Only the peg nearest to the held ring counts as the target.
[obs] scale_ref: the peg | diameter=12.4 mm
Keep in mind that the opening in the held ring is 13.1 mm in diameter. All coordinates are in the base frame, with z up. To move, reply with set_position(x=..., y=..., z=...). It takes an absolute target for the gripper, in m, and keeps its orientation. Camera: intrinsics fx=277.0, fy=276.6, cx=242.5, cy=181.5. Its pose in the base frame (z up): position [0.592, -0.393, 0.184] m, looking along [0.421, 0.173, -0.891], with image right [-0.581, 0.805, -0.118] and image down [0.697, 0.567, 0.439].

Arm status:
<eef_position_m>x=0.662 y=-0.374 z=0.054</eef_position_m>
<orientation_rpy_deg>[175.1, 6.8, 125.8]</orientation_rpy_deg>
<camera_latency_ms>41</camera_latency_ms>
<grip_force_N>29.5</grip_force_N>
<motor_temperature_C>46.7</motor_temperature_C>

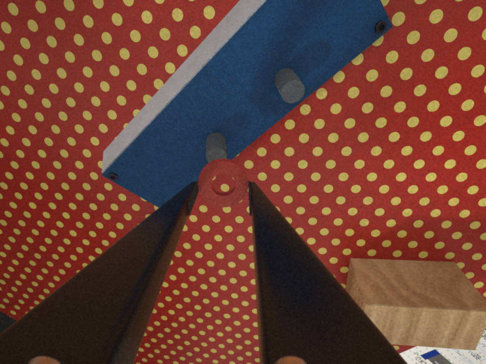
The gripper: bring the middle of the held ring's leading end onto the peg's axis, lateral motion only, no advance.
set_position(x=0.662, y=-0.378, z=0.055)
